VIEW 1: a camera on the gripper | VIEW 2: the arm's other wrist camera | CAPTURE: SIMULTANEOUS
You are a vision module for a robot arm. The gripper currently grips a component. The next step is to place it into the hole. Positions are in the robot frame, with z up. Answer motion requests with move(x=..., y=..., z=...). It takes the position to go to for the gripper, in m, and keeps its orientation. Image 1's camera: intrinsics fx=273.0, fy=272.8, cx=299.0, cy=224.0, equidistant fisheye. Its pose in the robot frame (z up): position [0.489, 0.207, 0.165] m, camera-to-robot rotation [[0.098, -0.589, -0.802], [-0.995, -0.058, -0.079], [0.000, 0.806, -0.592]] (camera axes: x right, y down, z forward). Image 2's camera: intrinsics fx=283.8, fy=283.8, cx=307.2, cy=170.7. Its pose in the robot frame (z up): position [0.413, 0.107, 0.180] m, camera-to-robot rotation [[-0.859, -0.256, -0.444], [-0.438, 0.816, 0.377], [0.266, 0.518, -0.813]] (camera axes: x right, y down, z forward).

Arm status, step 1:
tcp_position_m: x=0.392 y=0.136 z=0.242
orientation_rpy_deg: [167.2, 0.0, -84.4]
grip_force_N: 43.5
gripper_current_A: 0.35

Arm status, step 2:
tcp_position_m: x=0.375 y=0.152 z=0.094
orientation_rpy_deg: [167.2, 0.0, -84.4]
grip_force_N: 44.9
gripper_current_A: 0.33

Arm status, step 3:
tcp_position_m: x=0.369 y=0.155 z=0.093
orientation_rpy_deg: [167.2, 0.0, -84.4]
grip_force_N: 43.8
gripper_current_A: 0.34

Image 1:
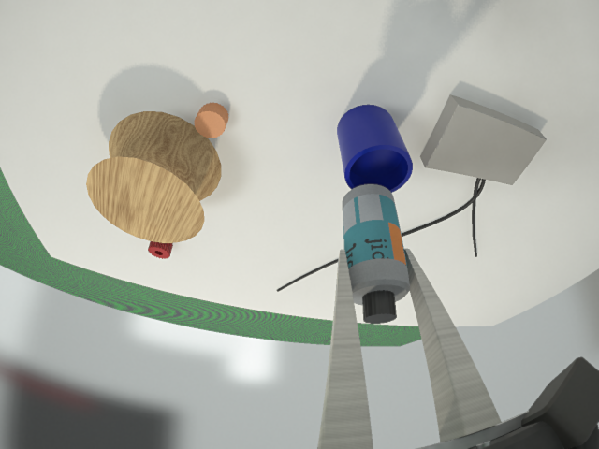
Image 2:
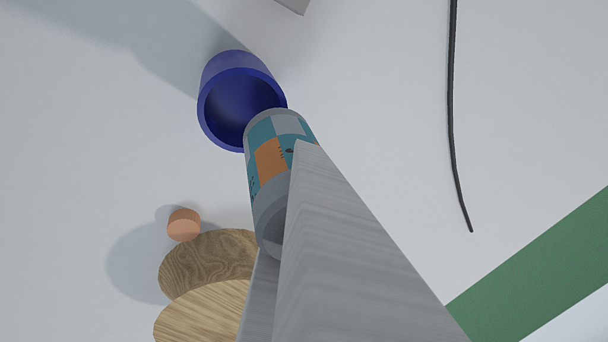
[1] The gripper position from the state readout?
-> x=0.369 y=0.155 z=0.093
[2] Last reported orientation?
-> [167.2, 0.0, -84.4]
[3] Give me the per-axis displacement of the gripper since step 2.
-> x=-0.006 y=0.003 z=-0.001
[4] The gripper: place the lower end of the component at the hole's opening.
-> move(x=0.386, y=0.151, z=0.085)
